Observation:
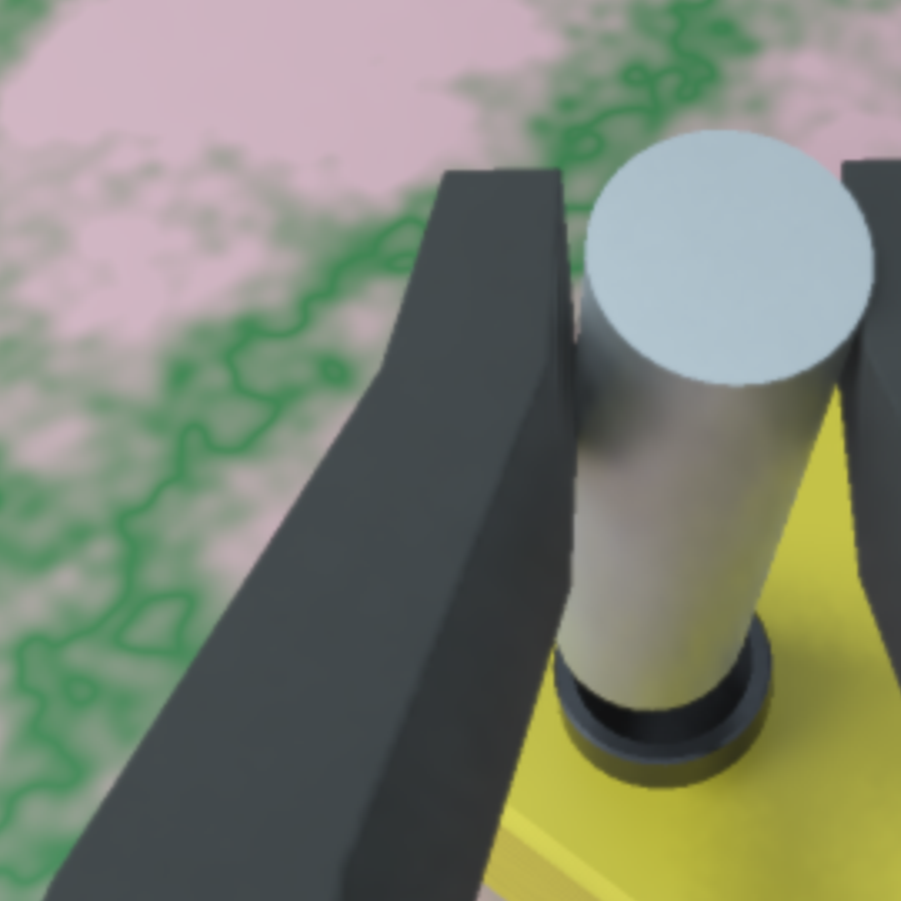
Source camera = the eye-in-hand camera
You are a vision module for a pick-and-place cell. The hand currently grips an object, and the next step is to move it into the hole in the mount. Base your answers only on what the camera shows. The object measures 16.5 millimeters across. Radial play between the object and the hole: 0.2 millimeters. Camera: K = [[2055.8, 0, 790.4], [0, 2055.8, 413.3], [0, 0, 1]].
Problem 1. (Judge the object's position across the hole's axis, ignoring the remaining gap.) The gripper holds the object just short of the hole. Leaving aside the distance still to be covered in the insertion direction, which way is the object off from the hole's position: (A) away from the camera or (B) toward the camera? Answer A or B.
B
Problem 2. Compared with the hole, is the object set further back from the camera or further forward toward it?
Further forward
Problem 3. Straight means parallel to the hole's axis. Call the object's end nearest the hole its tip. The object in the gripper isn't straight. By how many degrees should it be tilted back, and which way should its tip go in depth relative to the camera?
8°, tip toward the camera
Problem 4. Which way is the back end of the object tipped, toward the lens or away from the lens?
Toward the lens
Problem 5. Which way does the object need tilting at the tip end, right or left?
Right
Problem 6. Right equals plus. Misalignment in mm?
-0.7 mm
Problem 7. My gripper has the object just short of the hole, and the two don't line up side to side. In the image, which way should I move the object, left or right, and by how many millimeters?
Right, 0.7 mm
